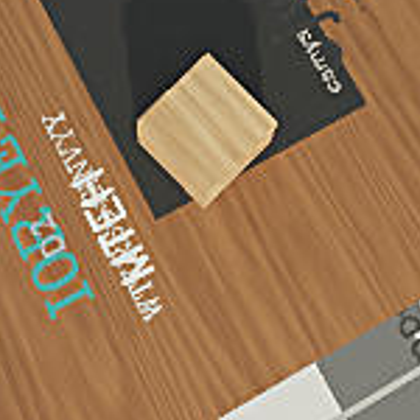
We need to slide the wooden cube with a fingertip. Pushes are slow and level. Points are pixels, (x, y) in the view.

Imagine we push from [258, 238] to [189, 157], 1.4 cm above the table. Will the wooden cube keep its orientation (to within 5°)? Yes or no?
No
